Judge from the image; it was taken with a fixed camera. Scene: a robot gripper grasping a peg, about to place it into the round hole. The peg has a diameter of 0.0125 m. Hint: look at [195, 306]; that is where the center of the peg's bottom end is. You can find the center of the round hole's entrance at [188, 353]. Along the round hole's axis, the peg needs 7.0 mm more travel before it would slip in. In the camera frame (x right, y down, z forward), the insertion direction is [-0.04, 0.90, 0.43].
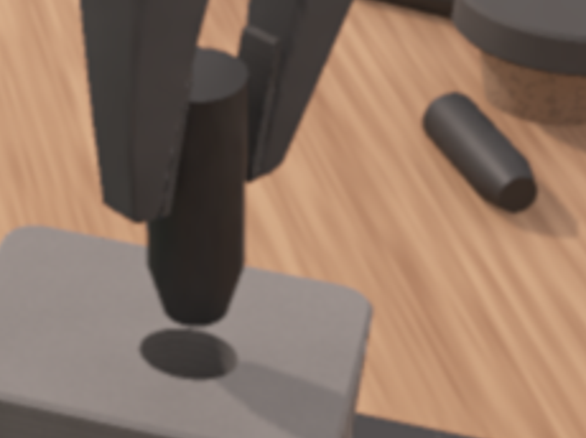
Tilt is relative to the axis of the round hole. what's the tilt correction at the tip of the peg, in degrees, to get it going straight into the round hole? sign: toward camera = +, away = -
+9°
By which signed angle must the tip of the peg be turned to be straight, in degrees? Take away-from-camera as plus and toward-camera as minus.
-9°
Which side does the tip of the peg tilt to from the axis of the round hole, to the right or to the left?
right
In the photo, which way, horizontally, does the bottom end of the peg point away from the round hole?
Right
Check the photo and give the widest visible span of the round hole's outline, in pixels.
100
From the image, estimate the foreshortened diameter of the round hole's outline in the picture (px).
51
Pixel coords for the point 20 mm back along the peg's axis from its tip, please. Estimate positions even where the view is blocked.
[195, 180]
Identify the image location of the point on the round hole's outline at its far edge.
[192, 329]
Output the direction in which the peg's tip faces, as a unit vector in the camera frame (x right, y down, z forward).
[0.09, 0.83, 0.54]
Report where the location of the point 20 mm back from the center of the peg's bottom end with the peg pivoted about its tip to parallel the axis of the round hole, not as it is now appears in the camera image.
[213, 170]
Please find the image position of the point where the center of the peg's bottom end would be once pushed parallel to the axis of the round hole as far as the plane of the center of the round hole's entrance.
[189, 353]
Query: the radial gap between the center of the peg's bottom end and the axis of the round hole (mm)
0.1
